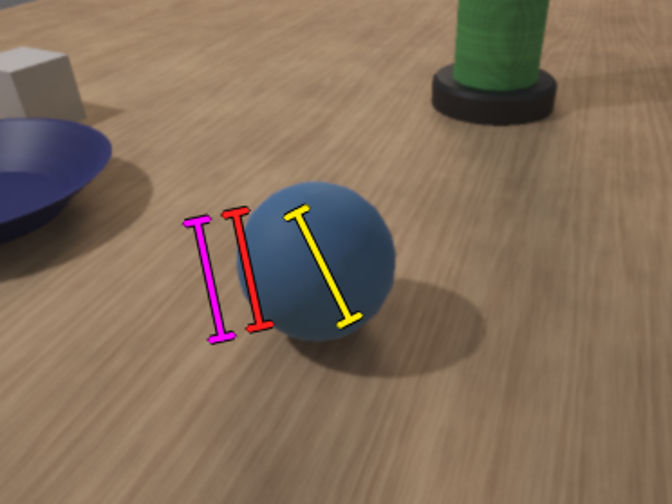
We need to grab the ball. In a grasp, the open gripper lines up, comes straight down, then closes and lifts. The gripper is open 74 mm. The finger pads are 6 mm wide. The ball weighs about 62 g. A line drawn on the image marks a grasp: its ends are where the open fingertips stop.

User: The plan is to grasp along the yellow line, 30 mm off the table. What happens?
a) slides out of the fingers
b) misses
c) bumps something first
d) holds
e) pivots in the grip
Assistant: d
